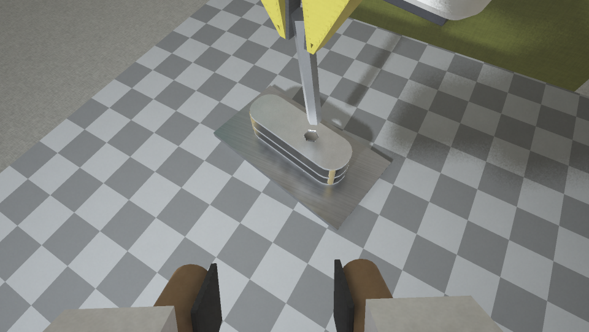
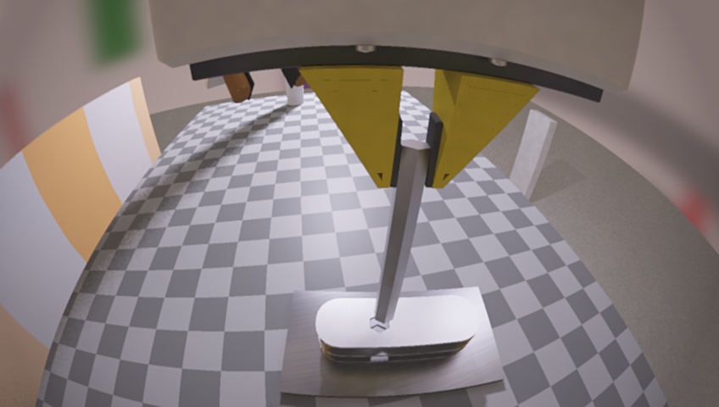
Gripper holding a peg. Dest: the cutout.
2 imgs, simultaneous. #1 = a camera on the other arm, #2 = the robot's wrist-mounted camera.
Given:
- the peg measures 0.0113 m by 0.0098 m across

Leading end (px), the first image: (314, 119)
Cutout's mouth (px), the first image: (311, 135)
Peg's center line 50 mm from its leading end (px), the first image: (309, 73)
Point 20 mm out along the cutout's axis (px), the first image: (312, 120)
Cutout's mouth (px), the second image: (379, 323)
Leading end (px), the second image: (383, 315)
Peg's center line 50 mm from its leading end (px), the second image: (398, 242)
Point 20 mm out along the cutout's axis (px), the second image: (382, 306)
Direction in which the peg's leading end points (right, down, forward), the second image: [-0.05, 0.86, 0.51]
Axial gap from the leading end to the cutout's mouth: 17.0 mm
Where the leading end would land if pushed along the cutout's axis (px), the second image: (380, 329)
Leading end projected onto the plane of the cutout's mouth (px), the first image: (313, 132)
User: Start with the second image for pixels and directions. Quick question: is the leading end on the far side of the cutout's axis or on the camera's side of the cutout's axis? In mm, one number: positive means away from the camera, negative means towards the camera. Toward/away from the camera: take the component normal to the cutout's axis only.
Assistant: -3.8
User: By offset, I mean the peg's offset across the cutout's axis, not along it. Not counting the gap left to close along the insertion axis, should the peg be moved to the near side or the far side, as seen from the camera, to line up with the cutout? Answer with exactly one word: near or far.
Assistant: far
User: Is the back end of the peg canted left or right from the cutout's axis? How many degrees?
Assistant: Right, 1°
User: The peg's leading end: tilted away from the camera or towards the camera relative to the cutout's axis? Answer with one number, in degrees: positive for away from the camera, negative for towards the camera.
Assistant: -7
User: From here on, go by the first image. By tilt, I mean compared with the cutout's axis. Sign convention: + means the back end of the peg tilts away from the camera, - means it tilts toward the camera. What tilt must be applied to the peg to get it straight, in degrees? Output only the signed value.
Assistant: +4
